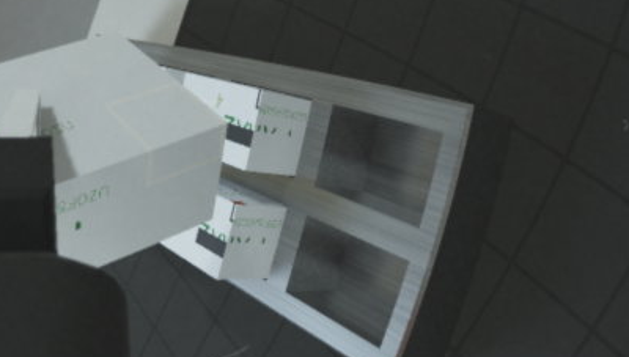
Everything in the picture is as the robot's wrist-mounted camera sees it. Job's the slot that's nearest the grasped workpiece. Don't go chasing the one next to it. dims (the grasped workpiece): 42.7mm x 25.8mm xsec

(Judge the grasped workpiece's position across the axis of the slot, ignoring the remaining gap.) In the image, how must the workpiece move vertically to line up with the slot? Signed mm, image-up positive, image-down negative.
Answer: -2.4 mm
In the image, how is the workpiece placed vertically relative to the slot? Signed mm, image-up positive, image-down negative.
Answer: +2.4 mm
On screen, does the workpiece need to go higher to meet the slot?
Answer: No
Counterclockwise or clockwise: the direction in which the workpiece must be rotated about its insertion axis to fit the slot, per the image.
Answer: counterclockwise
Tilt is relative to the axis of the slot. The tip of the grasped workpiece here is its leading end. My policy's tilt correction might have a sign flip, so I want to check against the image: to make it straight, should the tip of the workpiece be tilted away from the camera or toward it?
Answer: The tip should be tilted away from the camera.
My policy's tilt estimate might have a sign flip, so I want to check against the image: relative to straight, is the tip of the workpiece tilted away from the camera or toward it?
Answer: The tip is tilted toward the camera.
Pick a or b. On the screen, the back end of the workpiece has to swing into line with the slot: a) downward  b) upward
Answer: b
